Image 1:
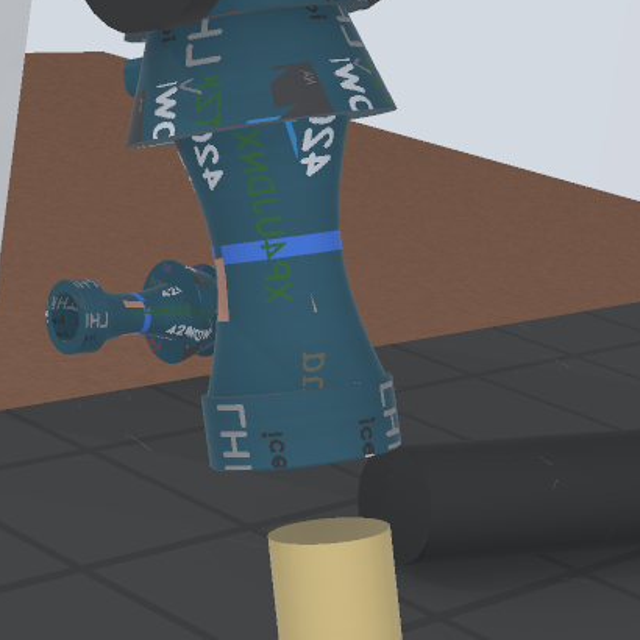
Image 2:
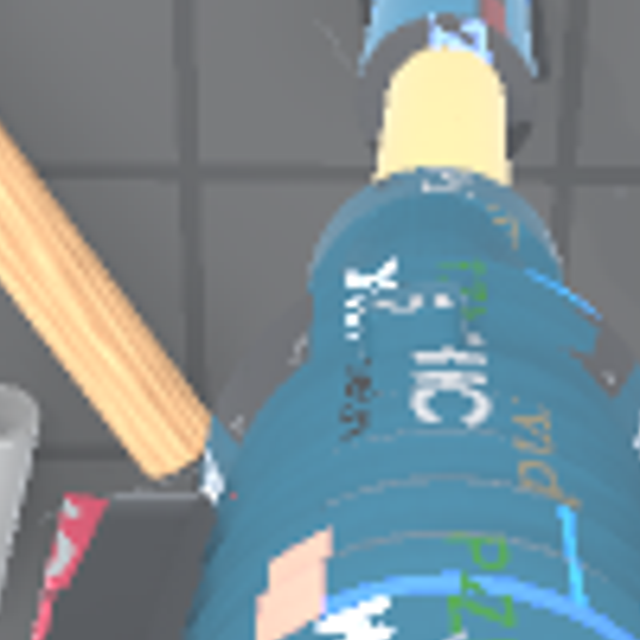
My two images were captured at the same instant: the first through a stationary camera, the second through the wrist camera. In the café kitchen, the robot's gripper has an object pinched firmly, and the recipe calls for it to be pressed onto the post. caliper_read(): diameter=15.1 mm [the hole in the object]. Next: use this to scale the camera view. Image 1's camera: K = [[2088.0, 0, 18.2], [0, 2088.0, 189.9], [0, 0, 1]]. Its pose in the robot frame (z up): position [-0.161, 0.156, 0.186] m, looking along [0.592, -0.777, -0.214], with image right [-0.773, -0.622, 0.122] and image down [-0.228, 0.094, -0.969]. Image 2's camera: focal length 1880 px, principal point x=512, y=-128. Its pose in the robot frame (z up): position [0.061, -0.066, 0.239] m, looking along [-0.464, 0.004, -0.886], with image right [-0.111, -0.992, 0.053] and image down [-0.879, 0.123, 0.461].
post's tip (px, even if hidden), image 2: x=436, y=274
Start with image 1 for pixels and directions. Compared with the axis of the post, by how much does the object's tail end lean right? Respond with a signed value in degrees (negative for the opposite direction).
-2
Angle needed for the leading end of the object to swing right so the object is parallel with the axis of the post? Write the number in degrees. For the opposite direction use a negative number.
-2
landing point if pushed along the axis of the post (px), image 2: x=438, y=250
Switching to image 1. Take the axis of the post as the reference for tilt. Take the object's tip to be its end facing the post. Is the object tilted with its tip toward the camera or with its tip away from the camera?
It's tilted 3° with its tip toward the camera.
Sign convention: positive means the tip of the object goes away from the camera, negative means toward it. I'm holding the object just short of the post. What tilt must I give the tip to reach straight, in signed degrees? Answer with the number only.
3
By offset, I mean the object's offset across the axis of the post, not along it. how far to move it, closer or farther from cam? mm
closer, 2 mm
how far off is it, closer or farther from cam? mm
farther, 2 mm
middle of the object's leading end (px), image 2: x=436, y=287
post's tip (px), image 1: x=328, y=530
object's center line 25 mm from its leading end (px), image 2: x=437, y=400
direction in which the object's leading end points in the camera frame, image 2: [-0.04, -0.12, 0.99]
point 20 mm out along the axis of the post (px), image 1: x=310, y=361
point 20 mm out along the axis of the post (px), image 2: x=431, y=368
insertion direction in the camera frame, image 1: [0.11, 0.99, 0.03]
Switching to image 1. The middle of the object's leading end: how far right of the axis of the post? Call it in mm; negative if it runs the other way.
-2
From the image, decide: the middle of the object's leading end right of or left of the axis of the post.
left
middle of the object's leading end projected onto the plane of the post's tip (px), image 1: x=313, y=529
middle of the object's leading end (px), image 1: x=305, y=456
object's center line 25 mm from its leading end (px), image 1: x=276, y=245
